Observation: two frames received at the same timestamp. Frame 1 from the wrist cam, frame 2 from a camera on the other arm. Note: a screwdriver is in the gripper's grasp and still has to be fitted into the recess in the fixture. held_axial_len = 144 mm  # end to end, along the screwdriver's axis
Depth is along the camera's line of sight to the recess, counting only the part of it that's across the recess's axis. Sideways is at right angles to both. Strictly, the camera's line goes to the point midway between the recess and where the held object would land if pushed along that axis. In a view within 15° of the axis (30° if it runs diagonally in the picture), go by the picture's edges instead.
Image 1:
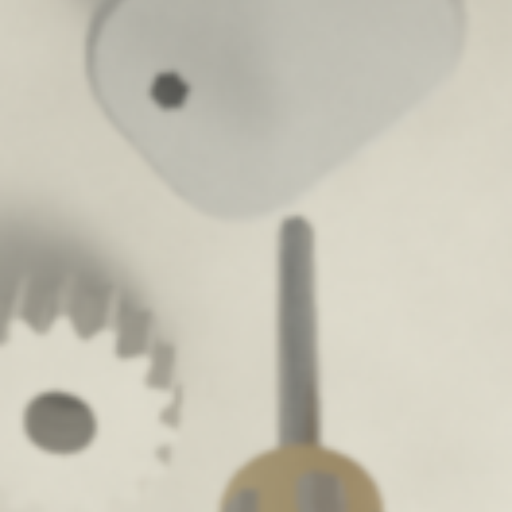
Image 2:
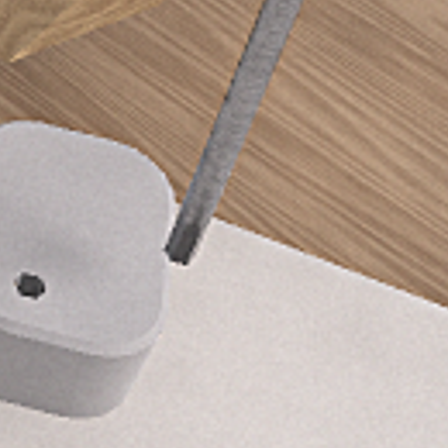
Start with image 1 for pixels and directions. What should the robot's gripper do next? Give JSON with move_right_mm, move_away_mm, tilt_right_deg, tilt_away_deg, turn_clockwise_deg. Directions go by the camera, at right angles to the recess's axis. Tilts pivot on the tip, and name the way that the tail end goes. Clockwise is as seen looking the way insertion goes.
{"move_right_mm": -18.7, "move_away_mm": -11.7, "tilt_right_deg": -1, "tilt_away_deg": 4, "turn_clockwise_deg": 0}
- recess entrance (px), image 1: [168, 91]
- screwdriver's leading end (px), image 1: [295, 231]
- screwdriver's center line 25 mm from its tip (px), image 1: [296, 309]
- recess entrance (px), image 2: [29, 284]
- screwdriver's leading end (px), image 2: [178, 254]
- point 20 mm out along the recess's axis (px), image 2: [57, 217]
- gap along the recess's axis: 12.6 mm
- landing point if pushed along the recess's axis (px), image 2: [157, 296]
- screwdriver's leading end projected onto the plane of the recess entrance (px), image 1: [296, 189]

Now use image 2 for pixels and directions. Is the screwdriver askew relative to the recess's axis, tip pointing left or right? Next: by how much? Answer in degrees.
right, 3.0°
